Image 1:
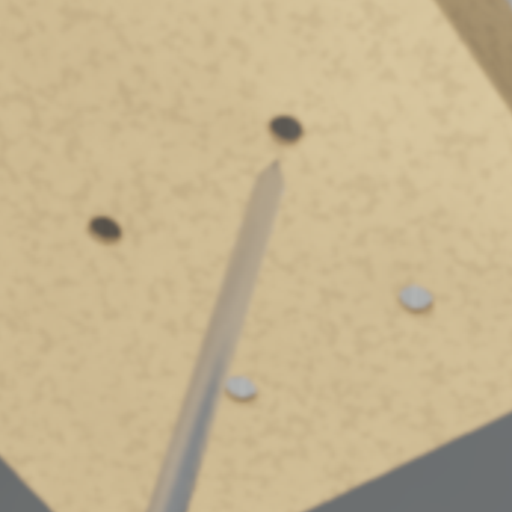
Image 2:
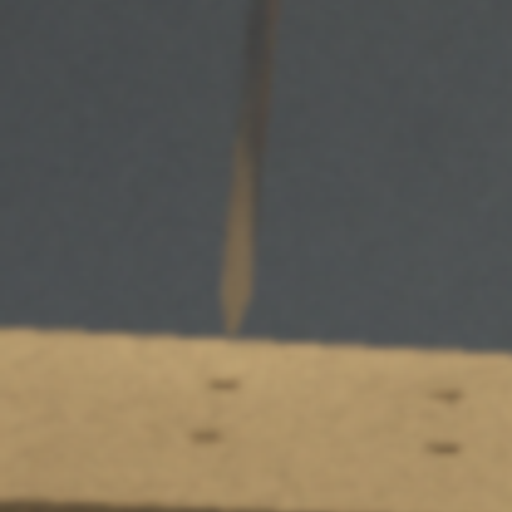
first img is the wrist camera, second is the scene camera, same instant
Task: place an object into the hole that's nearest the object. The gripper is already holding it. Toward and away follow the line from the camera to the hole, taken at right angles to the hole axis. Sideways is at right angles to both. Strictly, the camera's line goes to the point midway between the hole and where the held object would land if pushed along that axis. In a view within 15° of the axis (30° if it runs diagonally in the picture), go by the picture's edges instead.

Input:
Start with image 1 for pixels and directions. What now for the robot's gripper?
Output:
It's lined up and straight, so slide it straight in.
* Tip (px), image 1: (277, 161)
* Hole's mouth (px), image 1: (284, 132)
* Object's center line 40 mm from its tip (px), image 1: (193, 425)
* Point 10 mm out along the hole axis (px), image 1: (267, 187)
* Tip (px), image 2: (231, 337)
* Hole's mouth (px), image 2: (223, 384)
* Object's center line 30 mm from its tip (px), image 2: (261, 21)
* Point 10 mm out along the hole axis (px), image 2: (233, 278)
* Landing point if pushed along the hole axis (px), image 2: (227, 385)
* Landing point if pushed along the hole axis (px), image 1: (284, 136)
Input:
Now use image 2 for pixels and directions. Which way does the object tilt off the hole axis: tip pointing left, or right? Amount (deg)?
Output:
0°
